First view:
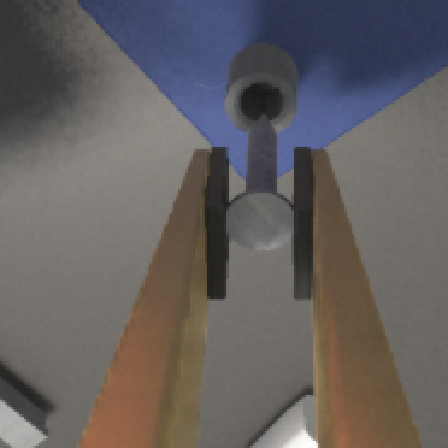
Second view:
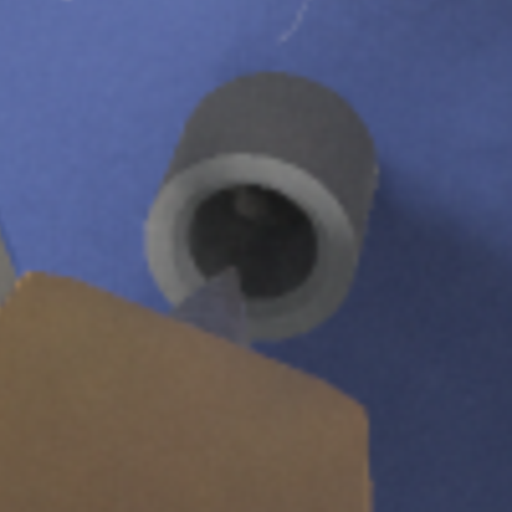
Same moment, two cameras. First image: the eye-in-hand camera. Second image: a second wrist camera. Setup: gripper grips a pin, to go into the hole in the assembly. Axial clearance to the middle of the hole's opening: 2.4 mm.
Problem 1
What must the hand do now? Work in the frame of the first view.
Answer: It's lined up and straight, so slide it straight in.
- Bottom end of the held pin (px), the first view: (263, 115)
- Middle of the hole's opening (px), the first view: (261, 104)
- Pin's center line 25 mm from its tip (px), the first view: (260, 207)
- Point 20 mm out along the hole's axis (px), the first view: (259, 171)
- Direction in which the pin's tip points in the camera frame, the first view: [0.02, -0.50, 0.86]
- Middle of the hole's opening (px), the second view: (250, 250)
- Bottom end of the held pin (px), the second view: (231, 272)
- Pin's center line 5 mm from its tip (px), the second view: (213, 318)
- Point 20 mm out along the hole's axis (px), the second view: (184, 453)
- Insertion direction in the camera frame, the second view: [0.07, -0.49, 0.87]
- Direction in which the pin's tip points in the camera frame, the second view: [0.10, -0.48, 0.87]
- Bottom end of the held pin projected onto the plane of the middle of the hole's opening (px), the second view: (239, 250)
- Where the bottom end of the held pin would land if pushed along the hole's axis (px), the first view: (263, 107)

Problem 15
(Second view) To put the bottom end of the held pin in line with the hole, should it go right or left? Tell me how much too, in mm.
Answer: Right, 1 mm

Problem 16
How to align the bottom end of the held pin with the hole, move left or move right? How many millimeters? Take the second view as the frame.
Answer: Right, 1 mm
